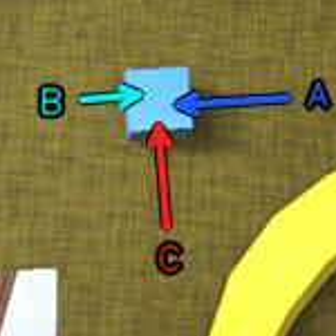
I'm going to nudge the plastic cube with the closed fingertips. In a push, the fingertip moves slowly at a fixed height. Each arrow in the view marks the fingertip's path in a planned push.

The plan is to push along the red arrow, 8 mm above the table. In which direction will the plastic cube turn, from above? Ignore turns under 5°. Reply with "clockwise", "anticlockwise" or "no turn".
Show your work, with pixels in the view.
The push goes from (166, 226) to (158, 126).
In the view, it goes mostly up.
The center of mass is at (156, 105).
The push's line passes through the center of mass.
Pushing up, through the center of mass, slides it with almost no turn.
Answer: no turn
